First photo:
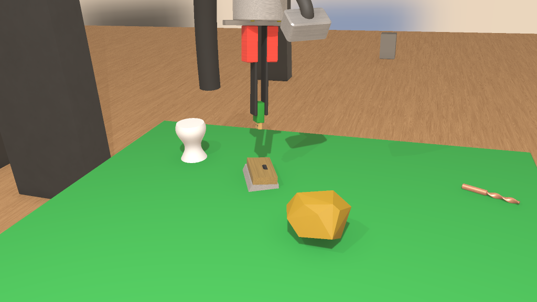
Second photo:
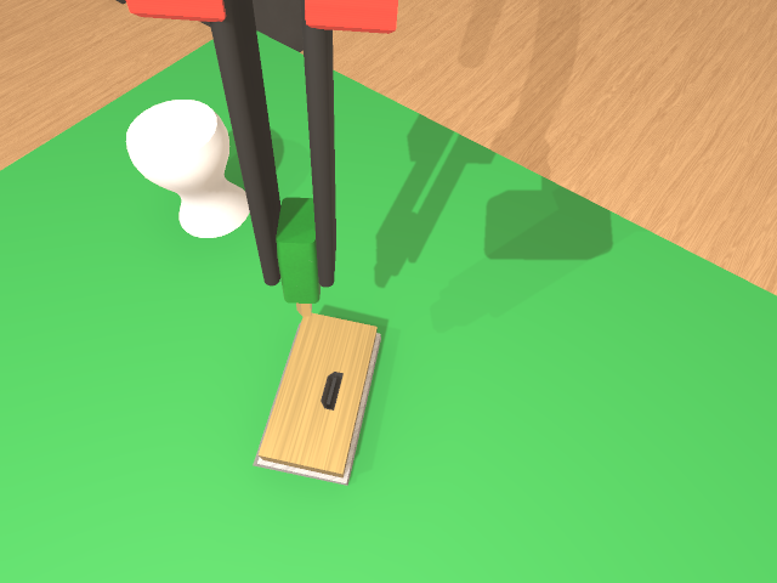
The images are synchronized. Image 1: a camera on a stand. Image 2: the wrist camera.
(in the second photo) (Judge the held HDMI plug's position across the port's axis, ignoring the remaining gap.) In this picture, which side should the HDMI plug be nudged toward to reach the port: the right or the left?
It should be nudged toward the right.
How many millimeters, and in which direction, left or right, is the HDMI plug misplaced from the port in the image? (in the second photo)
3.8 mm, left
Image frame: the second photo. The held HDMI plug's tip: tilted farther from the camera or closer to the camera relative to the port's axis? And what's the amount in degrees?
Closer, 7°
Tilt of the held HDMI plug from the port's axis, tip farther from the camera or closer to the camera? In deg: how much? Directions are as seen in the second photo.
Closer, 7°
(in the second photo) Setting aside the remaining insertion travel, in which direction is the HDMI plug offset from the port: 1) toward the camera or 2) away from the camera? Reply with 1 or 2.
2
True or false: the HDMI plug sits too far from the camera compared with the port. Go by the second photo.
True
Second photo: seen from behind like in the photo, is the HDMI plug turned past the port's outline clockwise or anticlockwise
anticlockwise
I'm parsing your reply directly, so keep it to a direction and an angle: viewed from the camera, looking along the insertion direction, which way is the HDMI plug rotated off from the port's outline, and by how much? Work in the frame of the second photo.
counterclockwise 12°
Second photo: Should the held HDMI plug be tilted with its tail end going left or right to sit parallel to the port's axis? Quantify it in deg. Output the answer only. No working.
Left, 3°
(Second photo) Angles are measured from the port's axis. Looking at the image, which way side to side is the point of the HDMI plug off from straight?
Left
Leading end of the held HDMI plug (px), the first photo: [258, 128]
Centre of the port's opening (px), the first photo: [264, 167]
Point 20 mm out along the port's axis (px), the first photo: [265, 153]
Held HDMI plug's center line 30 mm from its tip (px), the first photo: [258, 105]
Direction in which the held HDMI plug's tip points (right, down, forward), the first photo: [-0.03, 0.96, 0.29]
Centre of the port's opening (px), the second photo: [331, 390]
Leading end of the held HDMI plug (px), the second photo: [305, 298]
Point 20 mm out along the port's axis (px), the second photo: [329, 373]
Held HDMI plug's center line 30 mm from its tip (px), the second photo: [299, 232]
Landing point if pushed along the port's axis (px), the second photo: [316, 357]
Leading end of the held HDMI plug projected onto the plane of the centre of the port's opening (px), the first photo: [256, 163]
